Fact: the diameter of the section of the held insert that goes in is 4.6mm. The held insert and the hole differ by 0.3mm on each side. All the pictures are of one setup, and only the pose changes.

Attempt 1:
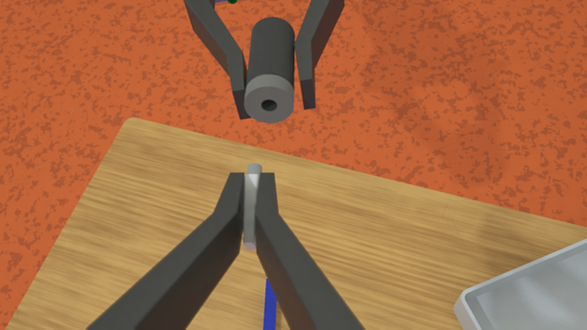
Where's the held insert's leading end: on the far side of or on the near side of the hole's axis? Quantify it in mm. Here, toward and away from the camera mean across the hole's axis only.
1 mm to the far side
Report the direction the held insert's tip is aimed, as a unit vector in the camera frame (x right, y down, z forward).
[0.02, -0.86, 0.51]
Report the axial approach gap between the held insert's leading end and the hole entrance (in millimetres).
26

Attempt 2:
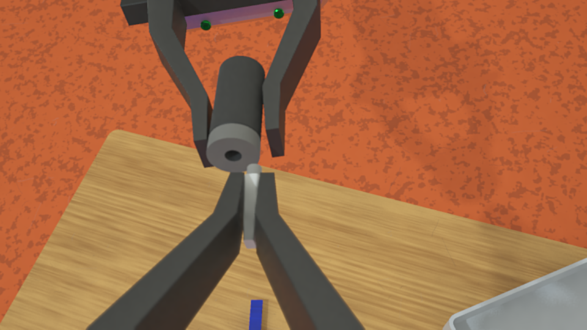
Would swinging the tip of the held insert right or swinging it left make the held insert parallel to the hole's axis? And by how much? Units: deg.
1° right
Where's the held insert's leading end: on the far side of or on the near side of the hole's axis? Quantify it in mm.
2 mm to the near side
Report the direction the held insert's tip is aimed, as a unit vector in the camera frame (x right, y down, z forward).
[0.01, -0.82, 0.57]
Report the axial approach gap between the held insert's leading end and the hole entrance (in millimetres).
6

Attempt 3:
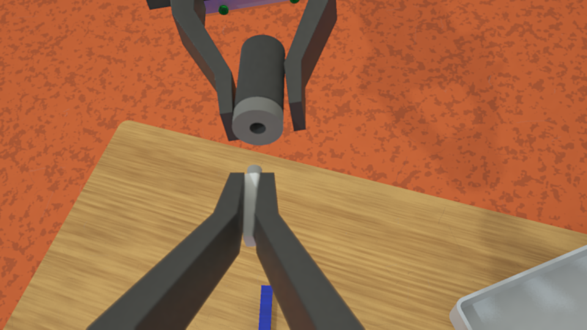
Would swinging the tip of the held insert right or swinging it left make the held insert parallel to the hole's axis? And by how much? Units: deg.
0°
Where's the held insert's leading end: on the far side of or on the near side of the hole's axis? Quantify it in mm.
0 mm
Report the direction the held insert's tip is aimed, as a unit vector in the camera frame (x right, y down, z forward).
[0.01, -0.77, 0.64]
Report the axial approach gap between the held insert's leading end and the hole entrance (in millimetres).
17

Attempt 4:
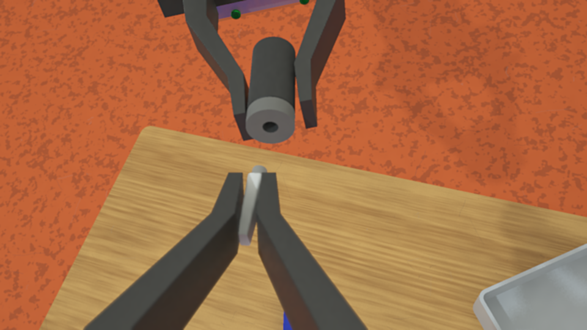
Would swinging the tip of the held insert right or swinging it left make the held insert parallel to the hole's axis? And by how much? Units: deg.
7° left
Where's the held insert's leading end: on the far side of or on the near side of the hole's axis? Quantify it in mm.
4 mm to the near side
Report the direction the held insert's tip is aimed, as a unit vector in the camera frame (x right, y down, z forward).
[0.13, -0.74, 0.66]
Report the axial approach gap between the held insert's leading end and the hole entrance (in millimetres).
22

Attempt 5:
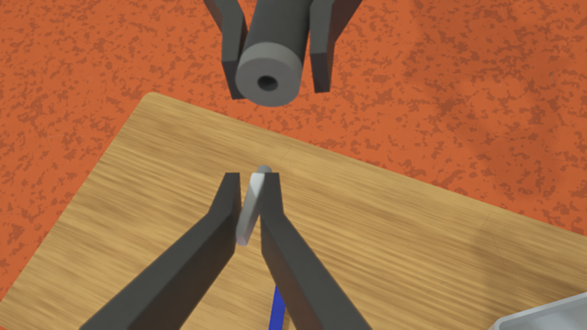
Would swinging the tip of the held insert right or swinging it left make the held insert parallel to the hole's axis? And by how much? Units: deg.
6° left
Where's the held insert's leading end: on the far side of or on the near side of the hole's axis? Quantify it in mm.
34 mm to the far side
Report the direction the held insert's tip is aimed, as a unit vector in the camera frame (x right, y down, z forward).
[0.23, -0.76, 0.61]
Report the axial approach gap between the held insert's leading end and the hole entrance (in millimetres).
1

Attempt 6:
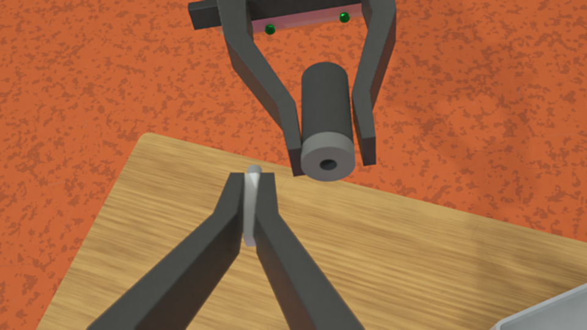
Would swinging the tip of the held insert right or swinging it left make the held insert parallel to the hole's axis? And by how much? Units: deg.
0°
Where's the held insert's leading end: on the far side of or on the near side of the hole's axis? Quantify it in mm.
1 mm to the far side
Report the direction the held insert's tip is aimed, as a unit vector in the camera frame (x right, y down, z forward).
[0.01, -0.77, 0.64]
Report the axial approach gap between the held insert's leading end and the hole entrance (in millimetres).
1

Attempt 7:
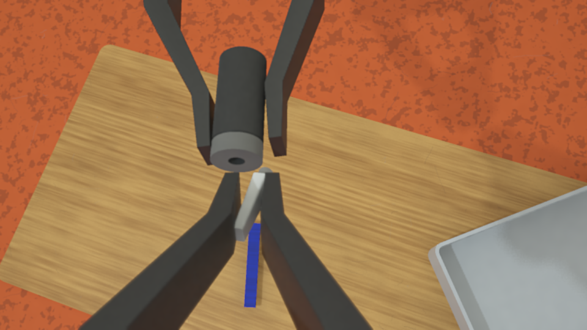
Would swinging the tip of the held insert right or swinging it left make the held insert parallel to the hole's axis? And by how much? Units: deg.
16° left
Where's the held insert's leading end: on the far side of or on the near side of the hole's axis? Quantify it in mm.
5 mm to the near side
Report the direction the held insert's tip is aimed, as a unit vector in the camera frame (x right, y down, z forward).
[0.25, -0.65, 0.71]
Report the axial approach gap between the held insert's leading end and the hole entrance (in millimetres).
6
